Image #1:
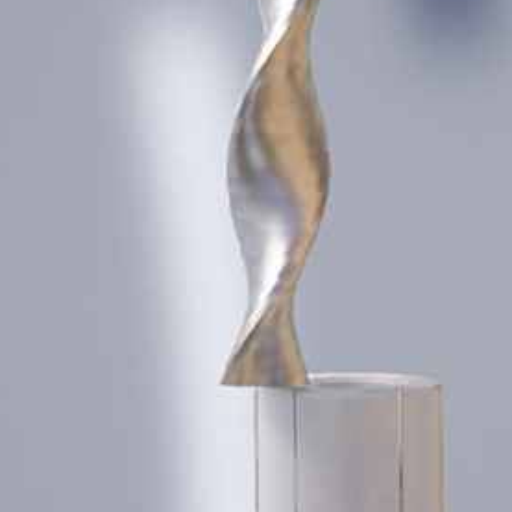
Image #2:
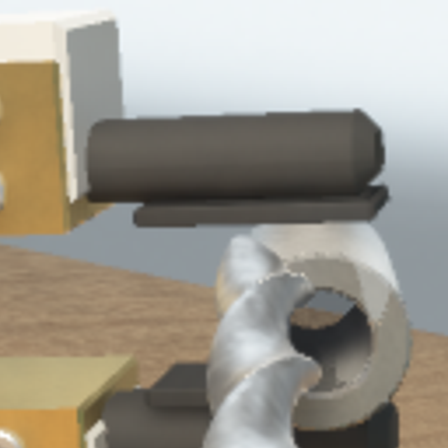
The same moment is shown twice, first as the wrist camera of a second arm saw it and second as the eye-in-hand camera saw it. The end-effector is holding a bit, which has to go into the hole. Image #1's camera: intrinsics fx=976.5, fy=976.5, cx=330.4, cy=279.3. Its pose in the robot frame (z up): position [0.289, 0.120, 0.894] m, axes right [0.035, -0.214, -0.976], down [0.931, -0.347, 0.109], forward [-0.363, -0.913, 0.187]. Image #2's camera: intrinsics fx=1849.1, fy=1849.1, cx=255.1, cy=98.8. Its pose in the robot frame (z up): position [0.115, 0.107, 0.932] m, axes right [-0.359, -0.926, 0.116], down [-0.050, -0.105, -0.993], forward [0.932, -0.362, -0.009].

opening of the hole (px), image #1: (347, 382)
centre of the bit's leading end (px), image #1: (265, 384)
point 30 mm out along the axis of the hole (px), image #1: (343, 35)
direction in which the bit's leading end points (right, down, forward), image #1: [-0.06, 1.00, 0.01]
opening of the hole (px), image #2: (321, 343)
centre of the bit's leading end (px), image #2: (264, 273)
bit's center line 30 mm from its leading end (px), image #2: (264, 386)
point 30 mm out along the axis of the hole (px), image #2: (333, 440)
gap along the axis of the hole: 0.4 mm
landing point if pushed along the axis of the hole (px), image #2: (264, 272)
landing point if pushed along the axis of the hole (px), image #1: (265, 389)
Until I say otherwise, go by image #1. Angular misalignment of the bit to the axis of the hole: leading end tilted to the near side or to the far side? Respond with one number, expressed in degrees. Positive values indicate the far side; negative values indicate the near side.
0
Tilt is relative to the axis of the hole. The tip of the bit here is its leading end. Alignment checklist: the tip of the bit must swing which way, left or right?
right
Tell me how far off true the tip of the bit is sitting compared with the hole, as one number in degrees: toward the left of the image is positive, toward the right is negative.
4°
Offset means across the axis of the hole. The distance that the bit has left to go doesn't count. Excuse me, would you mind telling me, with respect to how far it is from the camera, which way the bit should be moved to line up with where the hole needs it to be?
Farther from the camera
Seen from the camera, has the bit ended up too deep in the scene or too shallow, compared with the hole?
Too shallow
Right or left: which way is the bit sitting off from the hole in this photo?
left
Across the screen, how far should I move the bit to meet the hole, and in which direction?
6.9 mm to the right
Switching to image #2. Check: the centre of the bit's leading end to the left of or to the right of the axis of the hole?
left
